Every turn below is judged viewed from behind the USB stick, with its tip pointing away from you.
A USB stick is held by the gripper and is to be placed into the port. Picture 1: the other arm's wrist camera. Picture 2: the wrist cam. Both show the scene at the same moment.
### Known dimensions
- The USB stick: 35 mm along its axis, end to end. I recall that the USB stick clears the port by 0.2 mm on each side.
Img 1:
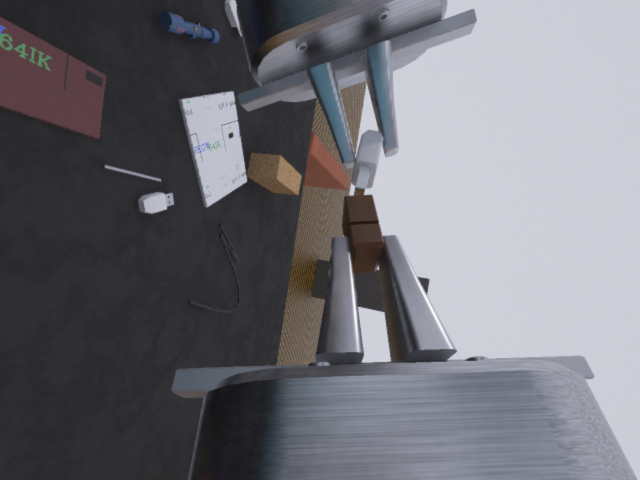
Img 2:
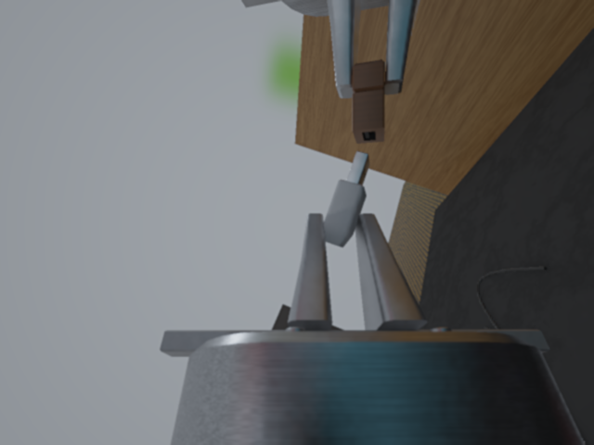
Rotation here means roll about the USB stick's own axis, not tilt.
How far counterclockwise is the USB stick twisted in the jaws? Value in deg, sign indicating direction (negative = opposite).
18.5
